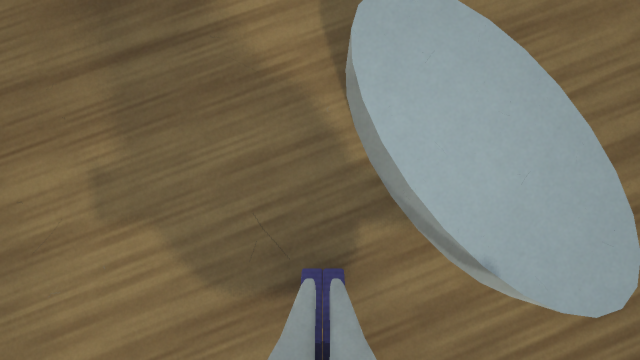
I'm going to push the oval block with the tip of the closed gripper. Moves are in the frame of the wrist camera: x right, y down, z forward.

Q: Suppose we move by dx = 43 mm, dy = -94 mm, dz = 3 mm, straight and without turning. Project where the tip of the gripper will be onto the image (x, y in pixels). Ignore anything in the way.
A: [433, 40]

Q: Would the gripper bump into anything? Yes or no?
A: Yes

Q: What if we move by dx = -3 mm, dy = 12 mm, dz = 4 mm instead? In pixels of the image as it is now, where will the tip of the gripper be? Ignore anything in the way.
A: [314, 311]

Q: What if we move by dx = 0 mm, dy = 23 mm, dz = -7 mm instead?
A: [323, 355]

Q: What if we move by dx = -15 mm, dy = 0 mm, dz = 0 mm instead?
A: [283, 283]

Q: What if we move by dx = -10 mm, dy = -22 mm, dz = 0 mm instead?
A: [297, 226]
